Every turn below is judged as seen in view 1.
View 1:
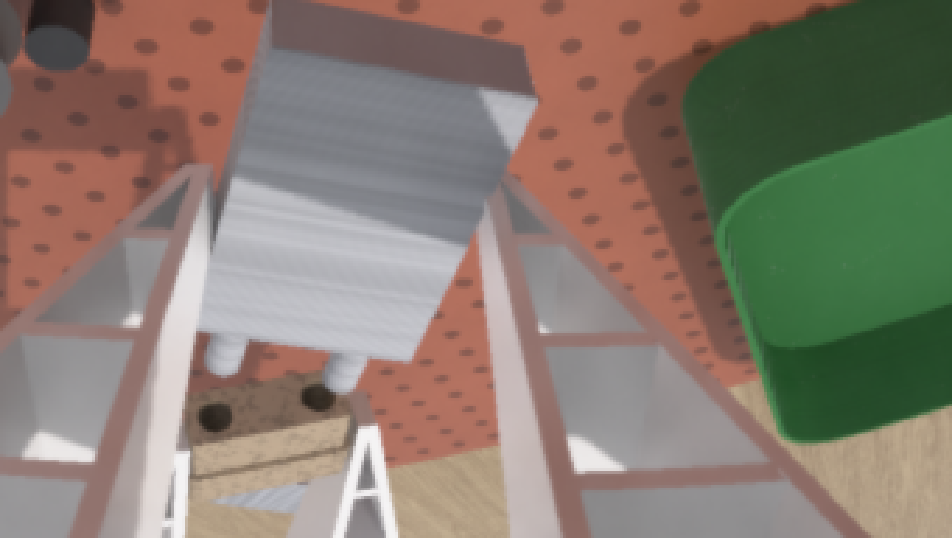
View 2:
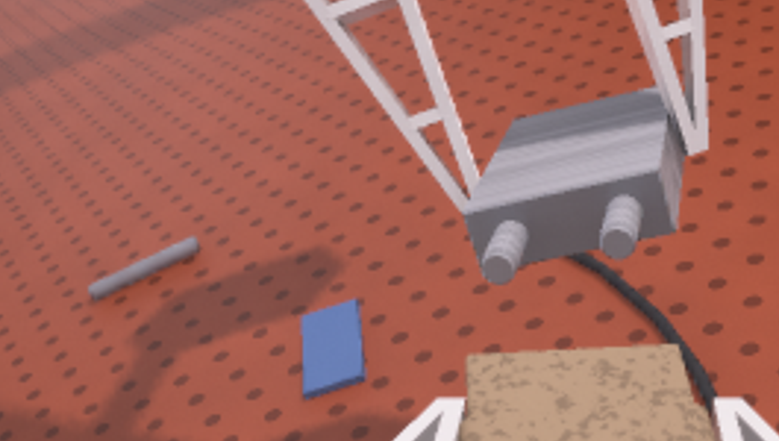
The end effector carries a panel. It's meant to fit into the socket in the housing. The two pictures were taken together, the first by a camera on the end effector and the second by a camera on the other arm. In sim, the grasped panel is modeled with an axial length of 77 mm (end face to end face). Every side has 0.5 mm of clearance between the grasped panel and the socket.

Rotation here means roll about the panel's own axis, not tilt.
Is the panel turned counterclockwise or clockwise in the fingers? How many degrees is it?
Counterclockwise, 3°

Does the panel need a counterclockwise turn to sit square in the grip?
No

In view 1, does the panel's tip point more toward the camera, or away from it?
Away
